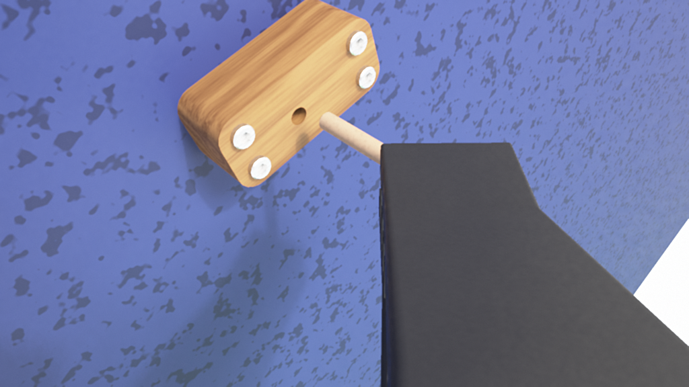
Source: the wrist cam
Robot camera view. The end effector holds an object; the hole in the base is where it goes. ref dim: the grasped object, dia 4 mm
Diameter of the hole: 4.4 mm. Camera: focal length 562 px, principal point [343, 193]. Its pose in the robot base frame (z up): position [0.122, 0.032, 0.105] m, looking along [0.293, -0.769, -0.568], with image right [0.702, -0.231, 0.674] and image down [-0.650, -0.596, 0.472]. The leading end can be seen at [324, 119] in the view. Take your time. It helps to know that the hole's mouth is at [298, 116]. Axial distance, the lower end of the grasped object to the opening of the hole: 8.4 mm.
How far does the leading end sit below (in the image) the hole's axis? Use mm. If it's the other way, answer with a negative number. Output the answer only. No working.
-2.3

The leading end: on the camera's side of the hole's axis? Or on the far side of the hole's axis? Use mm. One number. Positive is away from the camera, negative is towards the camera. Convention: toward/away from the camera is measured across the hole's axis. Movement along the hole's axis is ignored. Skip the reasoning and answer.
-1.5

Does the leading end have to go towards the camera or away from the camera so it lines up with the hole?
Away

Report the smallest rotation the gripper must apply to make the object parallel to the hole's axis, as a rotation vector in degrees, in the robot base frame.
[0, 0, 0]

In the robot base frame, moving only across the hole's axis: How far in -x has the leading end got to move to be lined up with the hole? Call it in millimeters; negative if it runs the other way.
1.4

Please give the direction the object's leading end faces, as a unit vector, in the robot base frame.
[0.00, 0.00, -1.00]

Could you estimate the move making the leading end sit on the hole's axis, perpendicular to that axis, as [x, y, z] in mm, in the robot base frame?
[-1.4, -2.4, 0.0]

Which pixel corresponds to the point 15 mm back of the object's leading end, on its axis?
[373, 149]

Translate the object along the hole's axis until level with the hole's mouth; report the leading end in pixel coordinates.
[300, 104]
